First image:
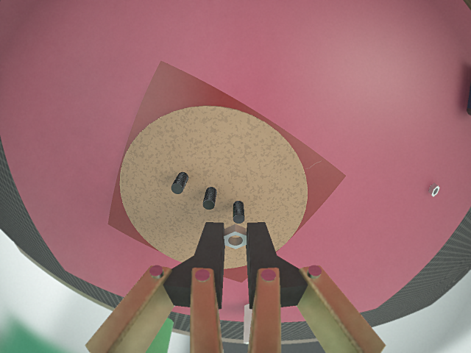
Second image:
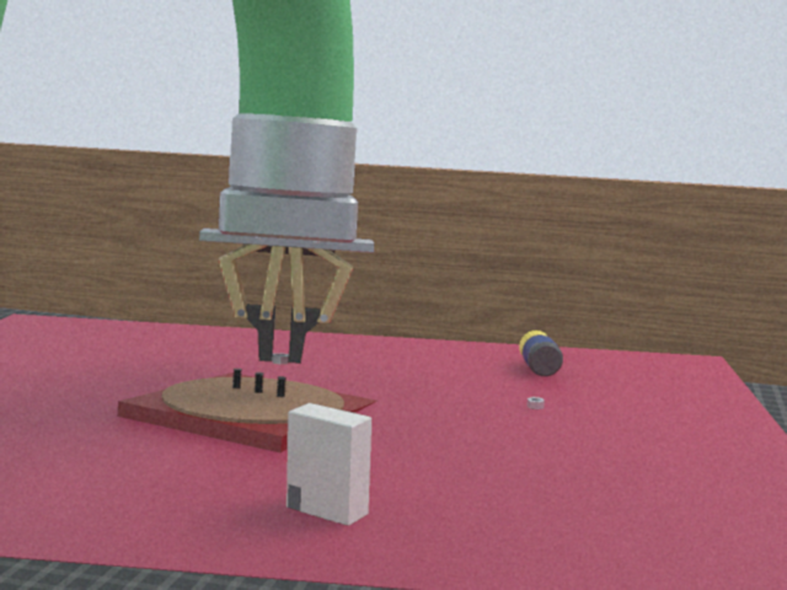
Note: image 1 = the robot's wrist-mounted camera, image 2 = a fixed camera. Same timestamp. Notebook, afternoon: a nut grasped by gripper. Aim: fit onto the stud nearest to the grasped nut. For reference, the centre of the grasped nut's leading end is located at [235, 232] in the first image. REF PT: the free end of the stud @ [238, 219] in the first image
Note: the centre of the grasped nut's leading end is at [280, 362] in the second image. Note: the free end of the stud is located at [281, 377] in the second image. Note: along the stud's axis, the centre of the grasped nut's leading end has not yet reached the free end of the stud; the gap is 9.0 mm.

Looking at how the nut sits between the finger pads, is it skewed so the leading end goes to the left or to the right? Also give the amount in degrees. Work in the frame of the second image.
Hard to tell from this view: somewhere between 14° left and 21° right. A closer look or another angle would help.
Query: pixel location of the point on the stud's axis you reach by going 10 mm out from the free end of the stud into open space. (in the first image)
[239, 233]
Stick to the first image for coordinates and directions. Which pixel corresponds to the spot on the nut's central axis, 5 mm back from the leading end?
[235, 240]
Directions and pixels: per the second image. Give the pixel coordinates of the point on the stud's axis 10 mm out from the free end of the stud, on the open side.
[282, 361]
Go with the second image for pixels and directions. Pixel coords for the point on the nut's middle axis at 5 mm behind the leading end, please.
[280, 354]
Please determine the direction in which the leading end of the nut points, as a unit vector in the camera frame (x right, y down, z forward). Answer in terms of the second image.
[-0.07, 0.99, 0.13]
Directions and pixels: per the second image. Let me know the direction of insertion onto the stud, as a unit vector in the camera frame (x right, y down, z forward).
[-0.07, 0.99, 0.13]
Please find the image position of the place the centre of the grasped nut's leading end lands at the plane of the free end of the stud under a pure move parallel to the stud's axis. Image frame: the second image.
[279, 377]
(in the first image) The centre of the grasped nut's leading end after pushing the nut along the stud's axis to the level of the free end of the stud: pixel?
[235, 220]
